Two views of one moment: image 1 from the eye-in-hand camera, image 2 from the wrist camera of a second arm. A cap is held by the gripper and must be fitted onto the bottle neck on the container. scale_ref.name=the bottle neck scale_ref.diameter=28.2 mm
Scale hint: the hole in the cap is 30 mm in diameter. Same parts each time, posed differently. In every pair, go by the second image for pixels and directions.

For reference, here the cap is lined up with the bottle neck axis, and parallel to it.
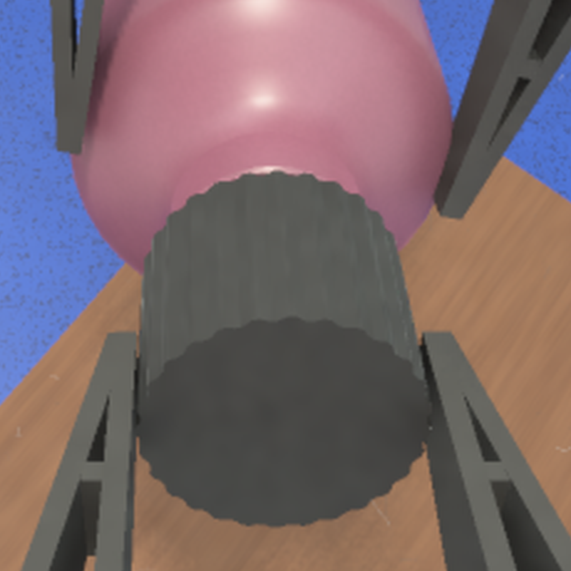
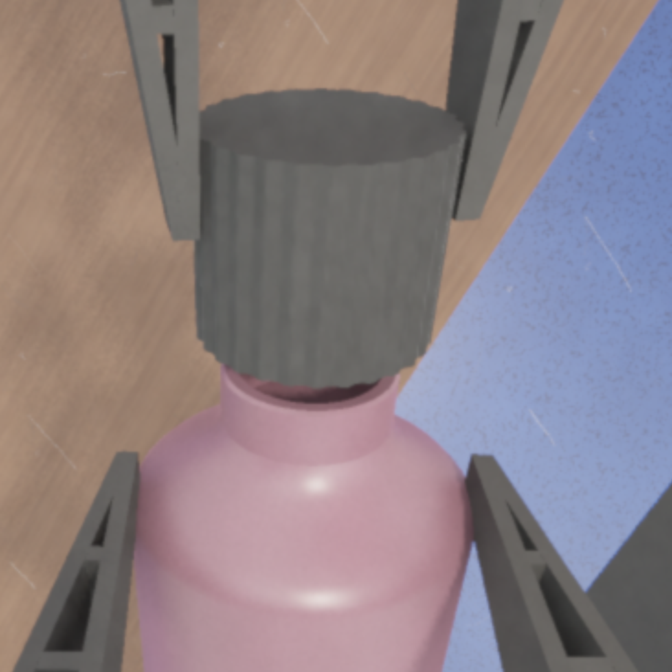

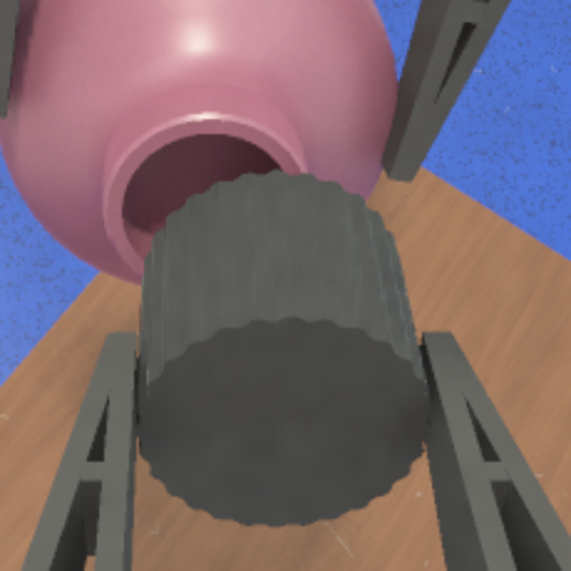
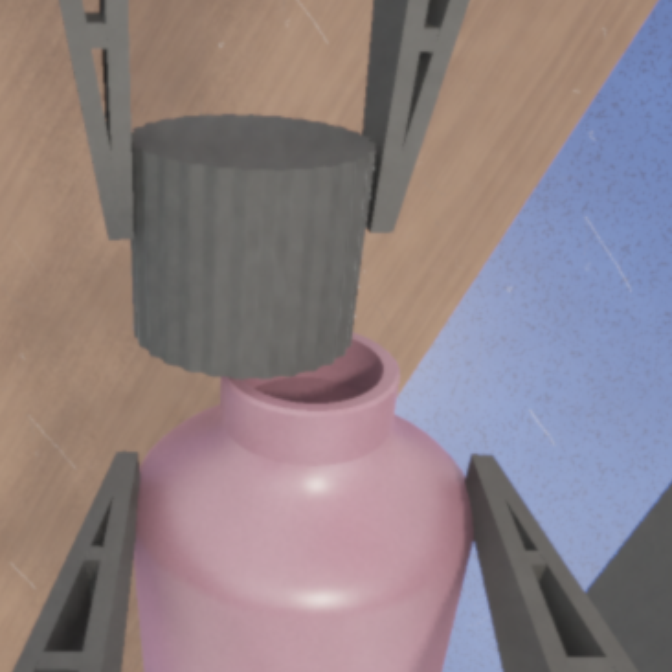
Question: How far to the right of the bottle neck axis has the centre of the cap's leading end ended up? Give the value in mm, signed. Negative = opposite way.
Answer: -11.0
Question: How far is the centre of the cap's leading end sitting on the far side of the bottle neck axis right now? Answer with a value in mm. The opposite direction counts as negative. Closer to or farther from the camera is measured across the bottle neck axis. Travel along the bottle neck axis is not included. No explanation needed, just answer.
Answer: +7.9
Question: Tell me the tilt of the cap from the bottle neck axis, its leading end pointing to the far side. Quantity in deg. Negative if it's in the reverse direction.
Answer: -4
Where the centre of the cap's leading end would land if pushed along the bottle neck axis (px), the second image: [242, 338]

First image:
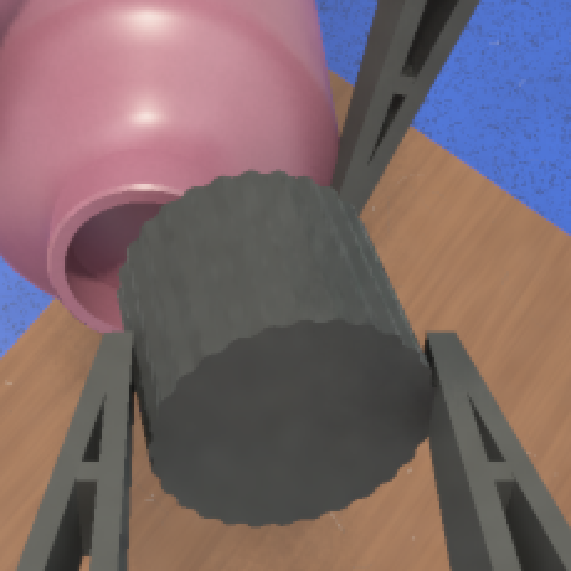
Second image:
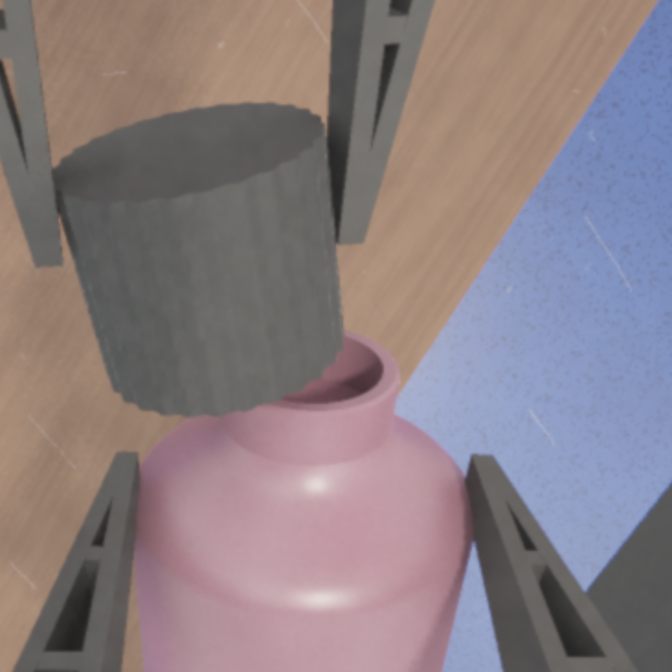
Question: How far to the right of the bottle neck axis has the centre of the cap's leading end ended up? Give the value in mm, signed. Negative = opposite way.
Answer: -13.2
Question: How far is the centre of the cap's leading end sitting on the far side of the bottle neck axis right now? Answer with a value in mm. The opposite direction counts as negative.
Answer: -5.3
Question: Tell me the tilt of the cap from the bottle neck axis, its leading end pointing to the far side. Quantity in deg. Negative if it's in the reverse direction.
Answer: +1
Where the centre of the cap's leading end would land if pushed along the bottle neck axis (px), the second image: [224, 379]

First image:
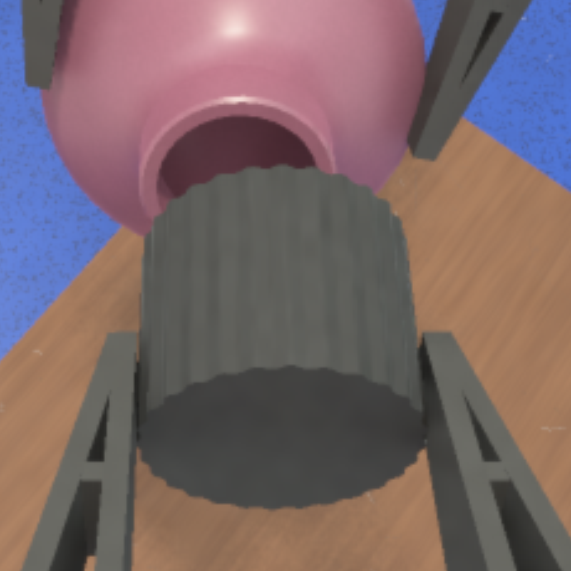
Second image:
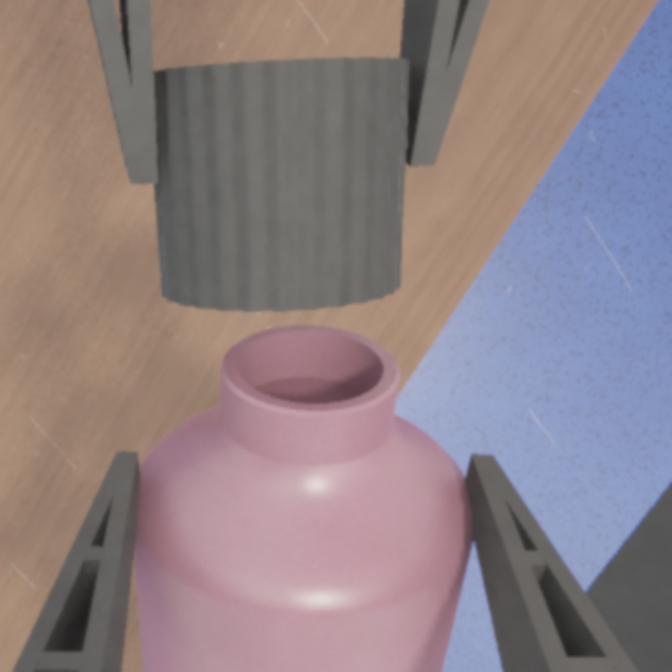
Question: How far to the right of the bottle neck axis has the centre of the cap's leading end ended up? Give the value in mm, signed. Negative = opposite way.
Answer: -5.3
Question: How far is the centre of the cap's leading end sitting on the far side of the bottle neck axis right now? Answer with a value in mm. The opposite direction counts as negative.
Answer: +1.7
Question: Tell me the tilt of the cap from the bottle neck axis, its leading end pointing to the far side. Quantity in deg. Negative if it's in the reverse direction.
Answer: -15
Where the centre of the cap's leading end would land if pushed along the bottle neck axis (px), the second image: [276, 358]

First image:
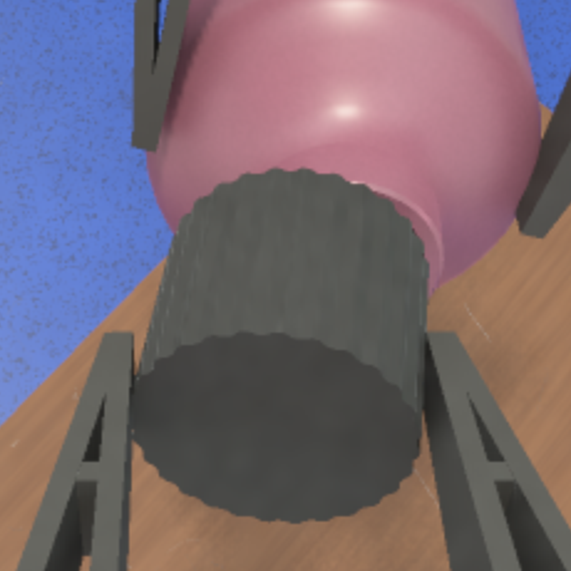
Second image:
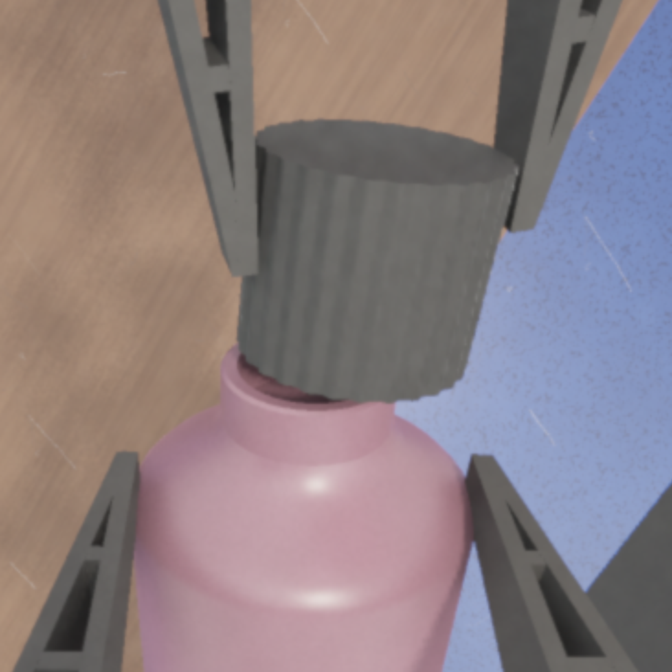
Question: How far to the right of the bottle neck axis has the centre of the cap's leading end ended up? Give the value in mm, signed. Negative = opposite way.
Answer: +6.1
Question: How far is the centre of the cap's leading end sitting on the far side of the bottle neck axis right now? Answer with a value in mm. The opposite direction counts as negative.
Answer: +1.2
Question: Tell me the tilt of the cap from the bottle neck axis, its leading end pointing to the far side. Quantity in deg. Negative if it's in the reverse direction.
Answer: -4
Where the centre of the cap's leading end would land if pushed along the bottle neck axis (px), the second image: [348, 363]
